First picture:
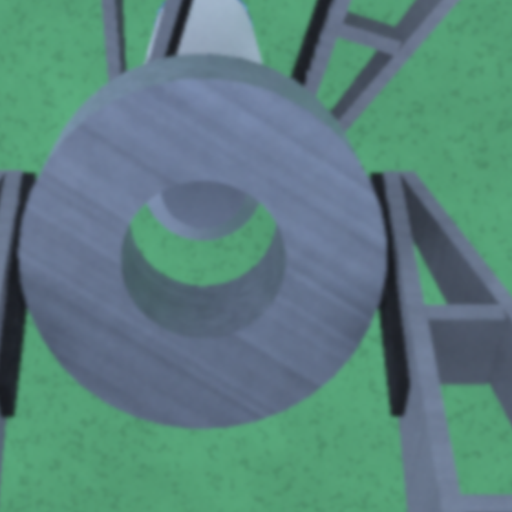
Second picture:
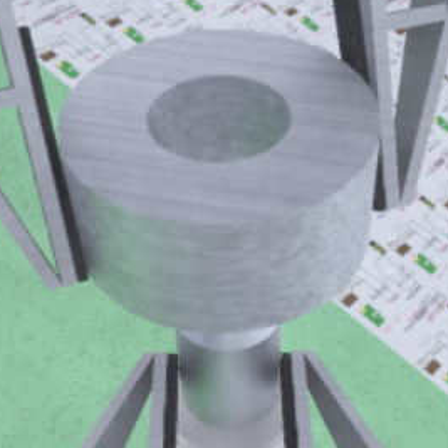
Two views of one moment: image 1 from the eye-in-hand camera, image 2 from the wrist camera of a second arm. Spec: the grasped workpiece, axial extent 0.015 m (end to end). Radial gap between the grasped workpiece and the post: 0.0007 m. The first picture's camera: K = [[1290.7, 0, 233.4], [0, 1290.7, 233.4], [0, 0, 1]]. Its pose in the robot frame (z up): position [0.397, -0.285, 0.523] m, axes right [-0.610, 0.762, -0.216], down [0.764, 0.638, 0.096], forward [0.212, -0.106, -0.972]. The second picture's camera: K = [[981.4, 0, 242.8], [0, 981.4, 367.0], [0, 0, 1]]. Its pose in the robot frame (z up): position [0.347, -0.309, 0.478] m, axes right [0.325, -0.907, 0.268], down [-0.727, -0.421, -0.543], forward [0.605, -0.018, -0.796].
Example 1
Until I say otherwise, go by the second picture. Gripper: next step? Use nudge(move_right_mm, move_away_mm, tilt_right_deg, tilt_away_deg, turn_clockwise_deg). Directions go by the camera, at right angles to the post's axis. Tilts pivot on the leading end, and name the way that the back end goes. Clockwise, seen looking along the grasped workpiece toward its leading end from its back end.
nudge(0.0, 0.0, 0, 0, 0)
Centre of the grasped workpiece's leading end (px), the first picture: [203, 215]
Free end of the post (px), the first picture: [203, 187]
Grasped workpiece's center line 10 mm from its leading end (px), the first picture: [203, 244]
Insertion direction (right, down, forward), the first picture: [-0.02, -0.28, 0.96]
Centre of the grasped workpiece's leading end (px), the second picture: [223, 227]
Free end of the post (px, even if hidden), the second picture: [226, 298]
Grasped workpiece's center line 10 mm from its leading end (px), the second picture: [220, 156]
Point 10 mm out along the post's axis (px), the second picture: [224, 238]
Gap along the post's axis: 11.6 mm
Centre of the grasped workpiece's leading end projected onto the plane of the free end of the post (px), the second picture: [226, 298]
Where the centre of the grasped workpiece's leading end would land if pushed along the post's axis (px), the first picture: [203, 187]
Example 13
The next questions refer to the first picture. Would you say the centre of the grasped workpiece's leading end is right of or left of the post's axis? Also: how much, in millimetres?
0.0 mm
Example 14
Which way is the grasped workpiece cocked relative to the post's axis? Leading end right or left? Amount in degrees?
0°
